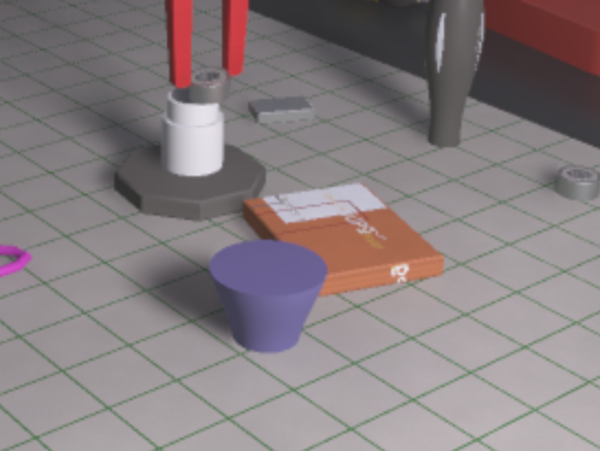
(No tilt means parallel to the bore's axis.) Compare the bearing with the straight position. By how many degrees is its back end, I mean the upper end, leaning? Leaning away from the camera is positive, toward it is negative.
-6°
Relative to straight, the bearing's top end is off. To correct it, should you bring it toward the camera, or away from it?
away
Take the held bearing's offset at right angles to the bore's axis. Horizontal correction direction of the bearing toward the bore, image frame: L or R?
L
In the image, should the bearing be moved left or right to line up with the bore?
Left
